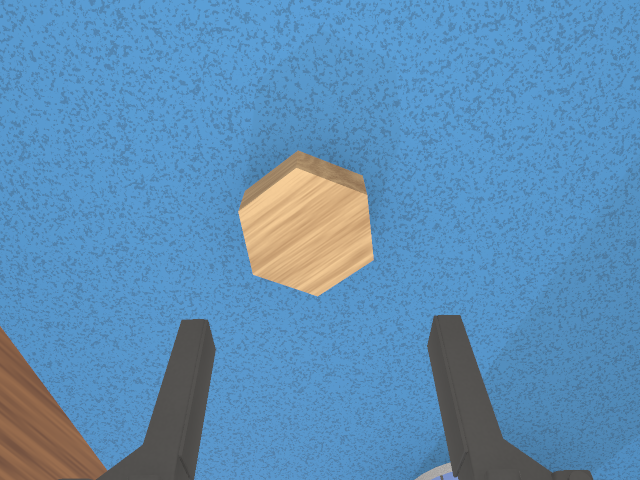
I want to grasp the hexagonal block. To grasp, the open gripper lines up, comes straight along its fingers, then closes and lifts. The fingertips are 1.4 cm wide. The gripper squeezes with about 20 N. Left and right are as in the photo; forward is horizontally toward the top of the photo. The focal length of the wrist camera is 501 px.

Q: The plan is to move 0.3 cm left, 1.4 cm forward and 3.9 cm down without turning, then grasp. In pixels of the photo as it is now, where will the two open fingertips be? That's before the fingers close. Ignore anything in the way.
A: [220, 226] and [402, 223]

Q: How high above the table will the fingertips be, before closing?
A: 1.1 cm

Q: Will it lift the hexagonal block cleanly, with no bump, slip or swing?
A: Yes.

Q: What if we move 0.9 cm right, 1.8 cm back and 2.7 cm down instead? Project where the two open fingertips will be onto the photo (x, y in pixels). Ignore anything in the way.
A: [258, 327] and [435, 325]

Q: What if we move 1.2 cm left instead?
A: [167, 334] and [385, 331]

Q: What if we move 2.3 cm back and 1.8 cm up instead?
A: [209, 445] and [436, 441]

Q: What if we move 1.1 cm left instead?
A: [173, 334] and [391, 331]
